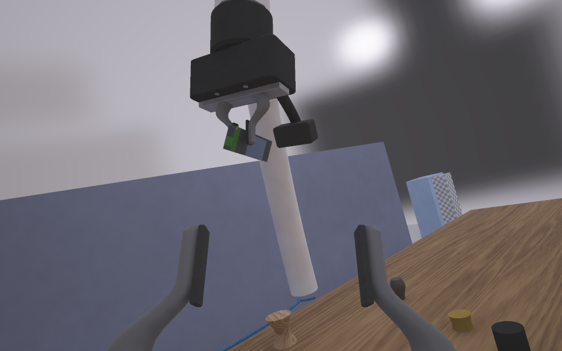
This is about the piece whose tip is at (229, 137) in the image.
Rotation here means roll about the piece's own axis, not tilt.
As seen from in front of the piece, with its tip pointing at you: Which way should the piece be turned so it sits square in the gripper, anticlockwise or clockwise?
Anticlockwise
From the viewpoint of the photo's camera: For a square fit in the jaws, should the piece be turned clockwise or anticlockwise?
Anticlockwise
